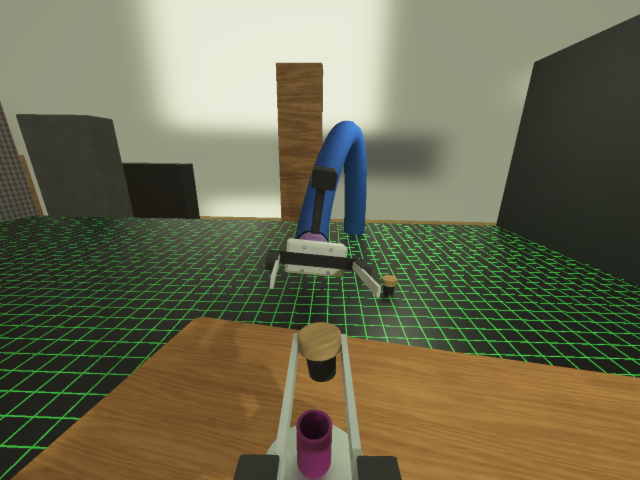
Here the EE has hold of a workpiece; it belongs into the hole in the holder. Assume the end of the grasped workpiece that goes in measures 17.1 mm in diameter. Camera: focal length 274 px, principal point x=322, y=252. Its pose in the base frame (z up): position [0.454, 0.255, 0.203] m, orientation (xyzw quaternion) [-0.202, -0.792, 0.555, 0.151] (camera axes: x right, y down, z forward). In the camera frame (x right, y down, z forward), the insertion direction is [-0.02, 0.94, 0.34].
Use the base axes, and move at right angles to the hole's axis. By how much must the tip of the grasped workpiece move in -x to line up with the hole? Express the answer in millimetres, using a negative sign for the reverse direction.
-7

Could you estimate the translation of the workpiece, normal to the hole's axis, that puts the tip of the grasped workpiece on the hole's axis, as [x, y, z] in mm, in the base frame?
[6.9, 3.4, 0.0]

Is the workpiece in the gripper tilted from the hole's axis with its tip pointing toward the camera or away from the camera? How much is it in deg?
toward, 4°

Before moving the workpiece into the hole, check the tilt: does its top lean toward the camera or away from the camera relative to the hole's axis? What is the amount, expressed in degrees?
away, 4°

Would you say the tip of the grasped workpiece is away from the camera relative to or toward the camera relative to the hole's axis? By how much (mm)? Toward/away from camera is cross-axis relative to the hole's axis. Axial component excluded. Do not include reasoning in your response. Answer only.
away, 6 mm

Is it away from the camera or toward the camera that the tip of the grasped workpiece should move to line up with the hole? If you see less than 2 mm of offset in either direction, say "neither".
toward

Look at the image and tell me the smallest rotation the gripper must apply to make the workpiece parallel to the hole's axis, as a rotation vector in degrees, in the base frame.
[-6, -3, 0]

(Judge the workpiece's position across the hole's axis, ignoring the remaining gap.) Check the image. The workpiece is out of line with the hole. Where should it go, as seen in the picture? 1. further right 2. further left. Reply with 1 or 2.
2

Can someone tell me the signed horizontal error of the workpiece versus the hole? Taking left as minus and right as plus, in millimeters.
+4 mm
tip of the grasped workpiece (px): x=322, y=372
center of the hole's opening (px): x=314, y=425
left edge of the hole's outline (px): x=299, y=424
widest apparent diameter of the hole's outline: 30 px
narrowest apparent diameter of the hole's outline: 28 px
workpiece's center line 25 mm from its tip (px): x=319, y=334
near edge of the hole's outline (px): x=313, y=439
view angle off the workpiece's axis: 50°
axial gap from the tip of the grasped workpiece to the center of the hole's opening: 33 mm
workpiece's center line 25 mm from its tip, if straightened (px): x=323, y=335
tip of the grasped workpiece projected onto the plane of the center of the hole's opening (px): x=321, y=415
